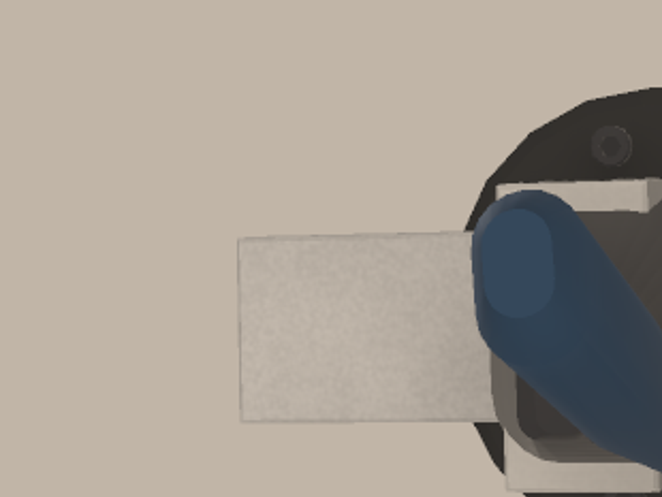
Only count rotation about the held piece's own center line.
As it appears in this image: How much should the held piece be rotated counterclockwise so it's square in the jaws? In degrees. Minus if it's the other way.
-6
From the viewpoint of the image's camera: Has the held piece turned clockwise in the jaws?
no
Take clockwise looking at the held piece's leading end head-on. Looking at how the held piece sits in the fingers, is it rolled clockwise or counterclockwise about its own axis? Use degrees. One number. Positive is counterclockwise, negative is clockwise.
6
